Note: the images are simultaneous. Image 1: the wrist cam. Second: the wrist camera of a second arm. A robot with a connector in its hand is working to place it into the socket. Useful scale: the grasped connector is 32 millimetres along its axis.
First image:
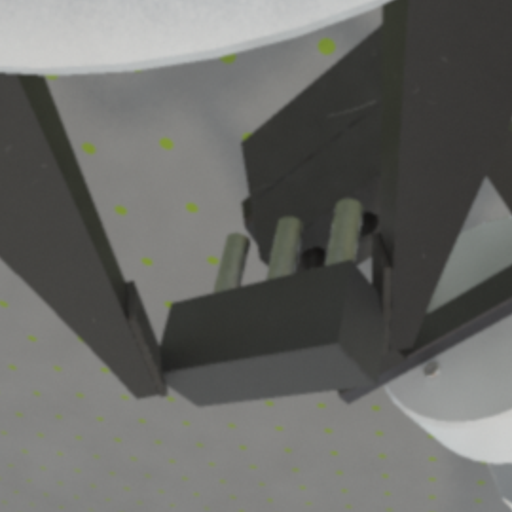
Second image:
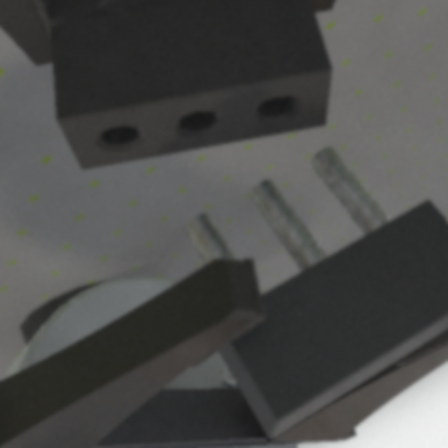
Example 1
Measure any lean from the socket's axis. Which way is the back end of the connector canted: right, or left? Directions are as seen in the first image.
It's canted left.

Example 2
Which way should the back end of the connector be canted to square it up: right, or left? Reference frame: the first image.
It should be canted right.

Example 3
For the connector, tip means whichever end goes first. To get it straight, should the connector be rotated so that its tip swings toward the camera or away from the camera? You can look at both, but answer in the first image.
Away from the camera

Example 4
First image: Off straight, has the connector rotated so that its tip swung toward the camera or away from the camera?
Toward the camera

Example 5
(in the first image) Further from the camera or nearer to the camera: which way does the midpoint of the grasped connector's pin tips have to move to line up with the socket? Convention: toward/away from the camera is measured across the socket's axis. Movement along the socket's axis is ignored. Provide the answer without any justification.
further

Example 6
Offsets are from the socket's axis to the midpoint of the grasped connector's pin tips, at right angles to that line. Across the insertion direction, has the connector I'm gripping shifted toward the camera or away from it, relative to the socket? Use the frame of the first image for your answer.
It has shifted toward the camera.

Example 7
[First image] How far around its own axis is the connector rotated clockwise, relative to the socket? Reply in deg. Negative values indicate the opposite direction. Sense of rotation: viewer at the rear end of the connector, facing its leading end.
+6

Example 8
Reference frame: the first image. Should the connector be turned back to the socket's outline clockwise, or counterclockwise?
counterclockwise

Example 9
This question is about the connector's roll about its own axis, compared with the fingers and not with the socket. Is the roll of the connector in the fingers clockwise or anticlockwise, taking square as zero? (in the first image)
anticlockwise

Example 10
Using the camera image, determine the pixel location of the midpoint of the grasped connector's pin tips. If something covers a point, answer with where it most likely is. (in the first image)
(290, 225)

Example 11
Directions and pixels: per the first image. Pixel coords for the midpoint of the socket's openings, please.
(364, 226)

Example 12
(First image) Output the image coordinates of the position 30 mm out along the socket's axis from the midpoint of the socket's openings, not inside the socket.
(398, 341)

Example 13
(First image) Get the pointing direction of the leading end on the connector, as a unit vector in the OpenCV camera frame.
[0.19, -0.91, 0.36]

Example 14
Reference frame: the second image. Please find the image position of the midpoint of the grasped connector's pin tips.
(260, 188)

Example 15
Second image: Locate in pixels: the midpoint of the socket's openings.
(198, 124)

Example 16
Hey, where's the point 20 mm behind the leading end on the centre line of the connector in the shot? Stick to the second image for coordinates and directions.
(334, 291)

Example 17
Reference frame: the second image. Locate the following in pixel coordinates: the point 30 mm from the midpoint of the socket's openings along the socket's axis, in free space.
(235, 322)

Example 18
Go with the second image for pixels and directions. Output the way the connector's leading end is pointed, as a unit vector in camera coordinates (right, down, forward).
[-0.48, -0.72, 0.50]

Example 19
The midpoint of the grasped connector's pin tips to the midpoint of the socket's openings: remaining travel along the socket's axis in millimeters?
5.4 mm

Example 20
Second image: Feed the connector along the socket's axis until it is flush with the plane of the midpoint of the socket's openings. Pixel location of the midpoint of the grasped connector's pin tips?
(253, 159)

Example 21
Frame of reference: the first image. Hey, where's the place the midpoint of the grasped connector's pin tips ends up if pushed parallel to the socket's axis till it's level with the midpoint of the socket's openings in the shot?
(287, 206)
